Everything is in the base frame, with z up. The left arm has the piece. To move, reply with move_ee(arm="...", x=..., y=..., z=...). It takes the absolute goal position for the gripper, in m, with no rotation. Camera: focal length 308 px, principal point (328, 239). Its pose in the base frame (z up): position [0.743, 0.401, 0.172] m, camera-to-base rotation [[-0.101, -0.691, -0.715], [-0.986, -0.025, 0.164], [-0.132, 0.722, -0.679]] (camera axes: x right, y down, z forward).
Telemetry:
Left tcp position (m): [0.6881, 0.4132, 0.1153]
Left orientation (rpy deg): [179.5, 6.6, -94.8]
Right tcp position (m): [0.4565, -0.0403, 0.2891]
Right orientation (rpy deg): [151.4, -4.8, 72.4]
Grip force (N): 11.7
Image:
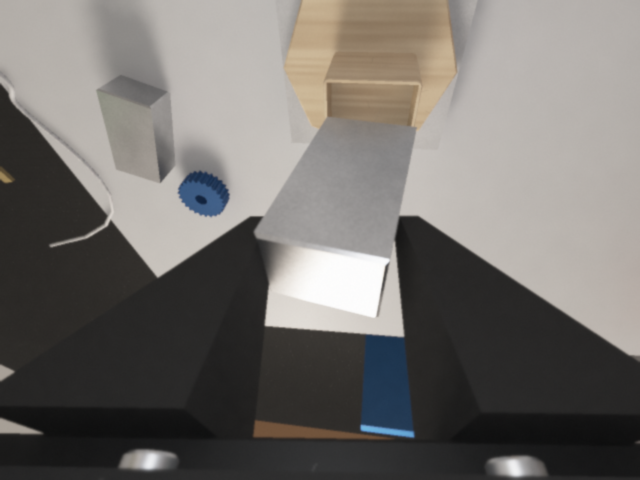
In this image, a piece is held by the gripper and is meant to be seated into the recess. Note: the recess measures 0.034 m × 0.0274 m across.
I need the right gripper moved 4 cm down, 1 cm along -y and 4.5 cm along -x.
move_ee(arm="right", x=0.4115, y=-0.0503, z=0.2491)
